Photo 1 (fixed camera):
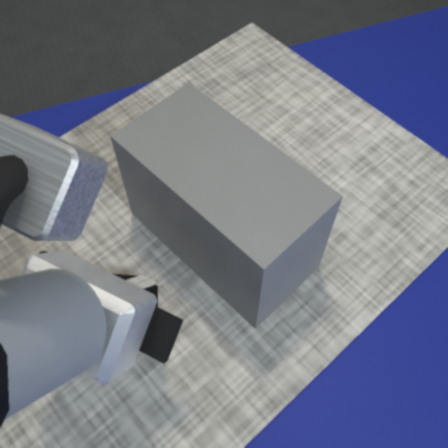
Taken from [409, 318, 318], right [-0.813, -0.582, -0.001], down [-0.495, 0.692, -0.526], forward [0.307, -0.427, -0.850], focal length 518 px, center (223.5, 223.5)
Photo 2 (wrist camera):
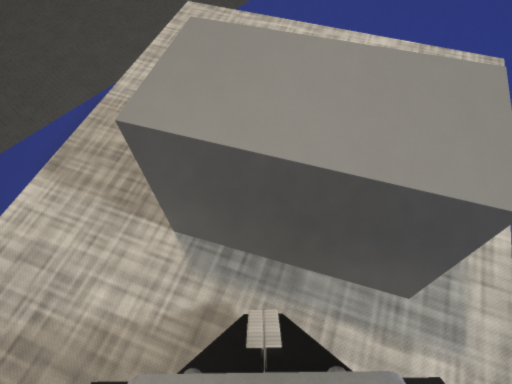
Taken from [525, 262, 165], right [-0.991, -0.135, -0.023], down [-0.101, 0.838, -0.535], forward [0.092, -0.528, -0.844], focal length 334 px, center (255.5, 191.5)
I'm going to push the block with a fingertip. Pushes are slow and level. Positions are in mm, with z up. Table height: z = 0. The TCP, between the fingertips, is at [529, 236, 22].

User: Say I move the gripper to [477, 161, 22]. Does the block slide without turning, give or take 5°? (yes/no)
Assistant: no
